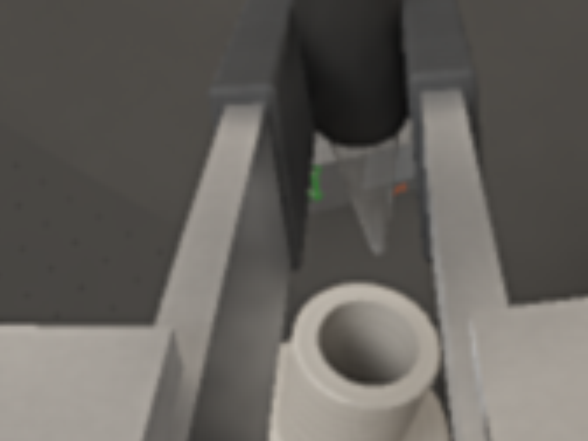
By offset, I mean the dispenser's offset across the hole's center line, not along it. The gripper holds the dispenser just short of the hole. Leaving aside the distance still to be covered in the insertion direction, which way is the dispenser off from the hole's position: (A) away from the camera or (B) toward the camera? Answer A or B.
A

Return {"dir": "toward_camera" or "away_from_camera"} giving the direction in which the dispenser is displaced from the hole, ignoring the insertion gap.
{"dir": "away_from_camera"}

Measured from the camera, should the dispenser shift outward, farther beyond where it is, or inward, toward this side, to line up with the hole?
Inward

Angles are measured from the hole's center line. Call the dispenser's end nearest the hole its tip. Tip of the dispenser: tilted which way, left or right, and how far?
14.9° to the right

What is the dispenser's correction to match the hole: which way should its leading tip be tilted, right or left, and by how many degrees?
Left, 14.9 degrees

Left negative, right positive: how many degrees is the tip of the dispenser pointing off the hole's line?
14.9°

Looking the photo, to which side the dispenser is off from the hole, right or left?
Left

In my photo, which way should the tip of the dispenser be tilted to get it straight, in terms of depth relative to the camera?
Toward the camera

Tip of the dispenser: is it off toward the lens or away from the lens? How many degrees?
Away from the lens, 4.3°

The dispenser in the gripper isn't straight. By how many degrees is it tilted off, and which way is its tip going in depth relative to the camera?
4.3°, tip away from the camera
